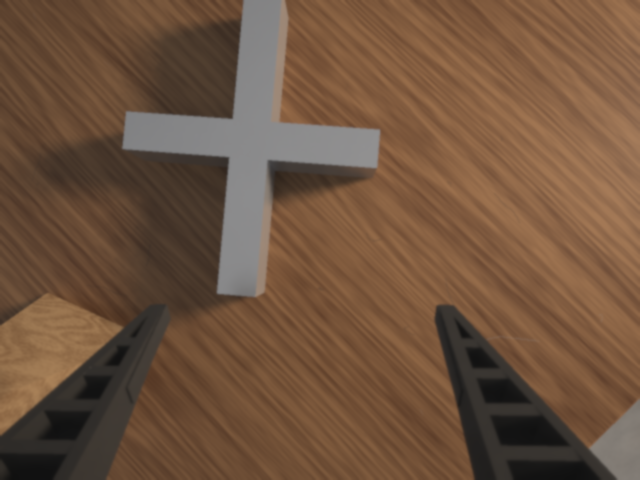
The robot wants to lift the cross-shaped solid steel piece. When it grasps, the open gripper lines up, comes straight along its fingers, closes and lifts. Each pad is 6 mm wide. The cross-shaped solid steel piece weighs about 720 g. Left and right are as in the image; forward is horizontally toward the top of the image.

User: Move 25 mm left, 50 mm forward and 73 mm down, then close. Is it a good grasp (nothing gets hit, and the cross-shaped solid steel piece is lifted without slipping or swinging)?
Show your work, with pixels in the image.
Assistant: Open fingertips: [174, 181] and [341, 180]
Their height above the table: 16 mm
Way in: clear.
The fingers overlap it by 13 mm from their tips.
Width at the pads: 17 mm
Once gripped, the pads press on it head-on.
Weight: about 720 g
Center of mass: [255, 146]
The pads can hold that.
Answer: Yes.

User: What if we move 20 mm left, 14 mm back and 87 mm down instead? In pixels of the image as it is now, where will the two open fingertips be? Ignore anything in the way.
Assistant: [194, 320] and [352, 320]

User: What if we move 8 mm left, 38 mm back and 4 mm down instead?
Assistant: [143, 443] and [404, 446]

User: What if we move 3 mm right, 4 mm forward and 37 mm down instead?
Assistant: [215, 289] and [422, 290]
